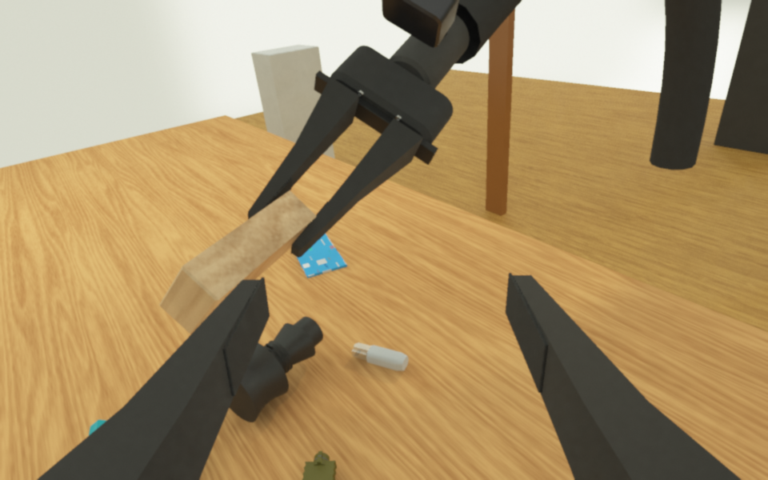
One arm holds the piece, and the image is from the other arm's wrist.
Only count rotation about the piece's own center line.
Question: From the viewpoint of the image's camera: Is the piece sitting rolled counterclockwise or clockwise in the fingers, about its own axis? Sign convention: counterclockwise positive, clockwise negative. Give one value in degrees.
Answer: -11
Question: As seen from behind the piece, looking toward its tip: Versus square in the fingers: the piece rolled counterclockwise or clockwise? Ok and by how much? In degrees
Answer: 11° counterclockwise
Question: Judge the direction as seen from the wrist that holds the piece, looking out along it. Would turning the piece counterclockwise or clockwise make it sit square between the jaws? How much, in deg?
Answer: 11° clockwise
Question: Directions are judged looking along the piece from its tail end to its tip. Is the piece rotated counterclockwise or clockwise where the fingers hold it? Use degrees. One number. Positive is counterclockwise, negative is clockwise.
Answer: 11
